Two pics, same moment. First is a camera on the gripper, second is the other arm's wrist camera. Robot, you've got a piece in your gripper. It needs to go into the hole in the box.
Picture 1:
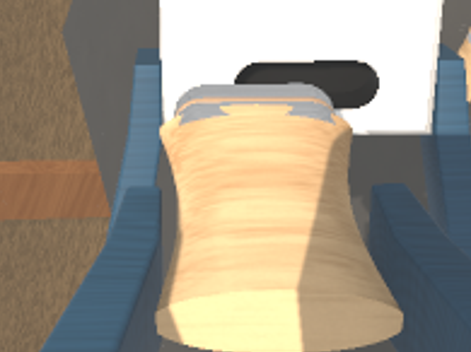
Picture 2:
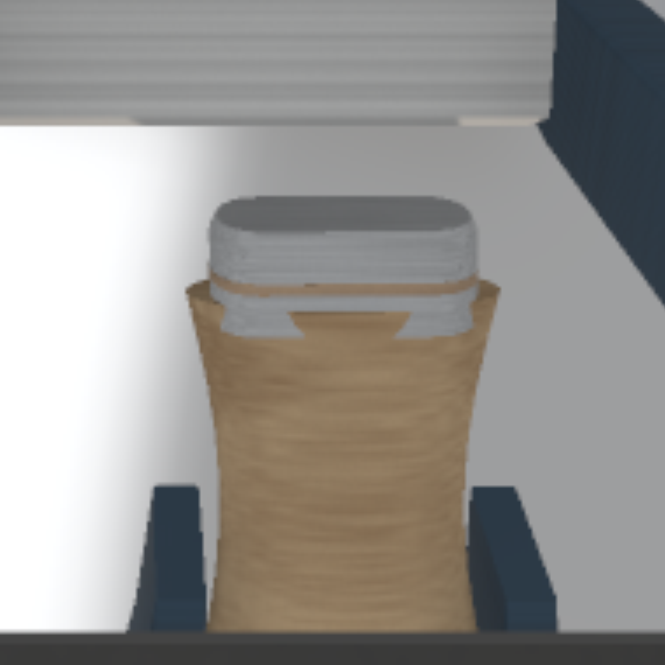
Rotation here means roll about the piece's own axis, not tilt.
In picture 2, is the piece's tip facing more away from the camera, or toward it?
Toward
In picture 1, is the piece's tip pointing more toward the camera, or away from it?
Away
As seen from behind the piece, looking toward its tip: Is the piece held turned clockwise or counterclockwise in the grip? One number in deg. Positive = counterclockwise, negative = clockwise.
0
